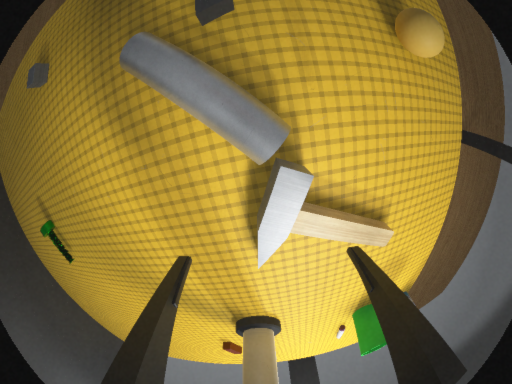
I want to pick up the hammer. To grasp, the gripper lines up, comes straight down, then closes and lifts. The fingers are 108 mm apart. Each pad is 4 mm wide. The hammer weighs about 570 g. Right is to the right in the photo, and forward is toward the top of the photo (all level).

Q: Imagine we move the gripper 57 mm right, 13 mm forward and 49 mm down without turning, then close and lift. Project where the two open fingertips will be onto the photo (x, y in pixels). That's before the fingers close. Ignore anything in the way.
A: (269, 206) and (374, 200)

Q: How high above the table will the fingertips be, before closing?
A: 21 mm

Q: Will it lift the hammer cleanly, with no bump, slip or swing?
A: No
